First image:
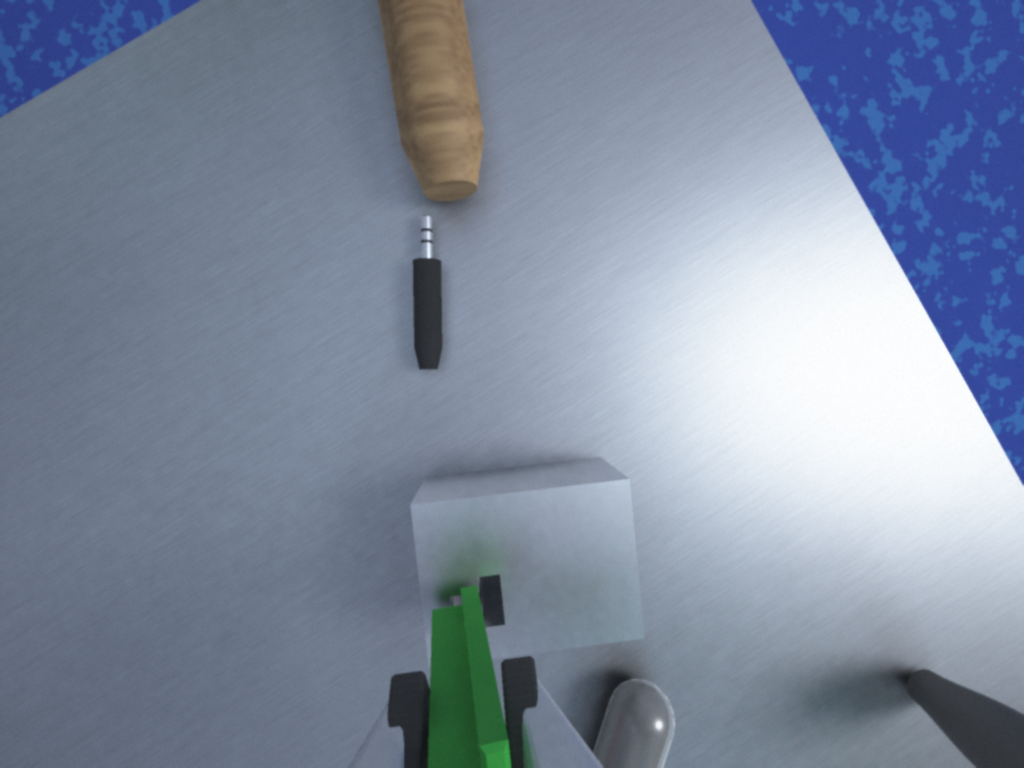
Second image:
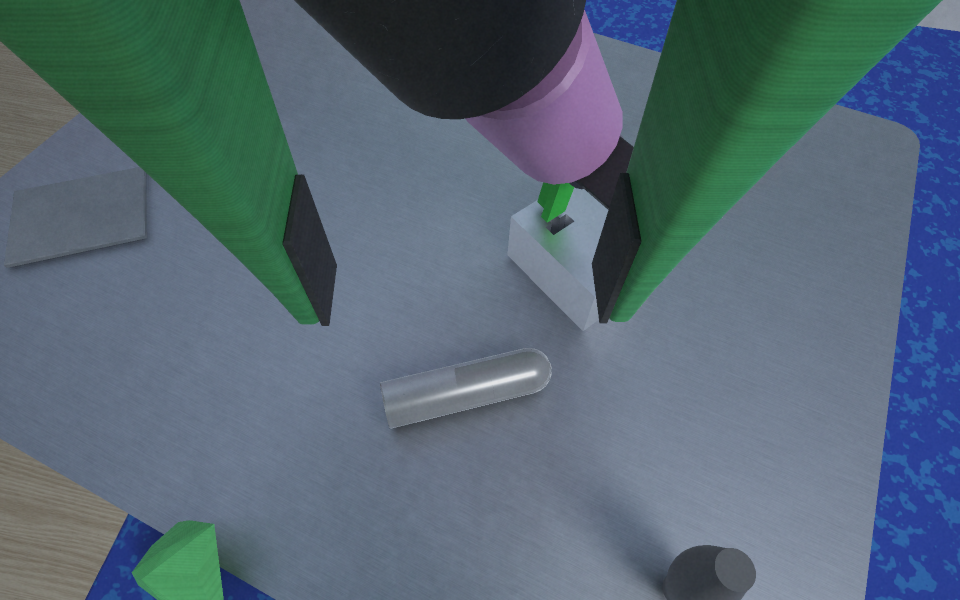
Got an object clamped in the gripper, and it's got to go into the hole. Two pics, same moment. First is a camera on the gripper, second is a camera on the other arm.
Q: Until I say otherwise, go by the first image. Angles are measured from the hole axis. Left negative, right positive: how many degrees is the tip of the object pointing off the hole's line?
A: -5°
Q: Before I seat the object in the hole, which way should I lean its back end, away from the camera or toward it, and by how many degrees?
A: Away from the camera, by 3 degrees.
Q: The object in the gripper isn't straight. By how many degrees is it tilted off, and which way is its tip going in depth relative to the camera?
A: 3°, tip away from the camera
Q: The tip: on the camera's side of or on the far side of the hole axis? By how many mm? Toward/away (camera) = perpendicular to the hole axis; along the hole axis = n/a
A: 1 mm to the far side
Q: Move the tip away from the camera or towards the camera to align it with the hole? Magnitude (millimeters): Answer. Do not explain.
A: 1 mm towards
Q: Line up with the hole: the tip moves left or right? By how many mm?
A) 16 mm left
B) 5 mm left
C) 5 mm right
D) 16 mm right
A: C
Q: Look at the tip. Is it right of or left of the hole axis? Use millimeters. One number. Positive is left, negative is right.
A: 5
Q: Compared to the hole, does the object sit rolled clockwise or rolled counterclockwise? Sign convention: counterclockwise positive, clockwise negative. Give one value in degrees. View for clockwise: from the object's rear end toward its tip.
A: 0
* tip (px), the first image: [456, 610]
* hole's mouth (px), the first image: [476, 602]
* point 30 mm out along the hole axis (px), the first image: [474, 675]
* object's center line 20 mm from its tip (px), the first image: [459, 652]
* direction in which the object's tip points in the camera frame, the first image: [-0.15, 0.01, 0.99]
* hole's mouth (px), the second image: [554, 219]
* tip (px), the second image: [547, 209]
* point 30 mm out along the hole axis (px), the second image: [562, 176]
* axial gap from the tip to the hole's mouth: 2 mm
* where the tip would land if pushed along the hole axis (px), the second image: [547, 212]
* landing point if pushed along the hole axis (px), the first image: [456, 606]
